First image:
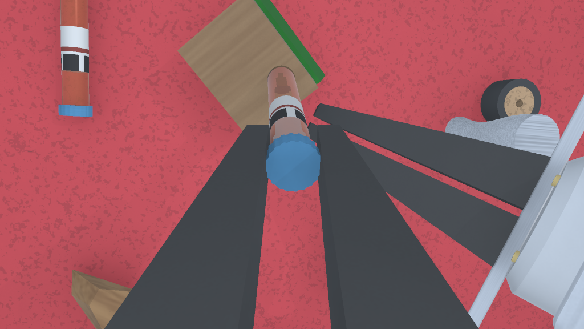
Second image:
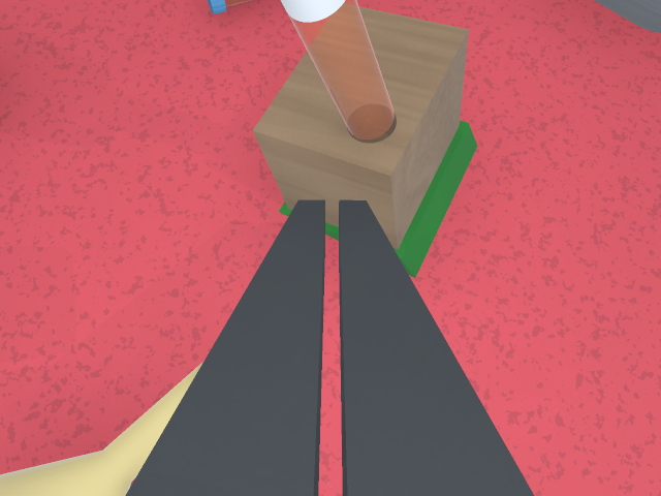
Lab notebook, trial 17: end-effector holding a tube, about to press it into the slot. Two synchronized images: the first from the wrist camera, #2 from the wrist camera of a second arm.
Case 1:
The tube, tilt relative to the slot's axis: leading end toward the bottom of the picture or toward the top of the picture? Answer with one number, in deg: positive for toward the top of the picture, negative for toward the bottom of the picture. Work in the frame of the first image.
+11
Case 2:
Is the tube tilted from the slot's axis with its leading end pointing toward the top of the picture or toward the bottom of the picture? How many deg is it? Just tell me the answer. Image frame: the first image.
11° up
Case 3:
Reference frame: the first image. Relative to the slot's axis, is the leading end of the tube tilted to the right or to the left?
left
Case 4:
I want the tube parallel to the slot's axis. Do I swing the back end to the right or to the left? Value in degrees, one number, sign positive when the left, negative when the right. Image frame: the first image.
+4
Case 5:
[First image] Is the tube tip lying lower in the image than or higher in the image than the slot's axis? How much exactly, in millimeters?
0.0 mm
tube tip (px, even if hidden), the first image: (281, 80)
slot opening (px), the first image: (281, 79)
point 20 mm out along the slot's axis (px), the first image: (280, 83)
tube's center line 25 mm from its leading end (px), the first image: (283, 94)
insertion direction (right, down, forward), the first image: [0.00, -0.28, 0.96]
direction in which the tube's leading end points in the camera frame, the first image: [-0.06, -0.45, 0.89]
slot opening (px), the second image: (371, 123)
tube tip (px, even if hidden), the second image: (370, 119)
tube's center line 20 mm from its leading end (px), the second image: (353, 78)
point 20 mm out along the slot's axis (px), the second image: (364, 72)
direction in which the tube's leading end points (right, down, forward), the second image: [0.30, 0.30, 0.91]
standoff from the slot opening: 1.4 mm
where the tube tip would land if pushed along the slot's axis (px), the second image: (371, 123)
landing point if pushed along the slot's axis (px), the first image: (281, 80)
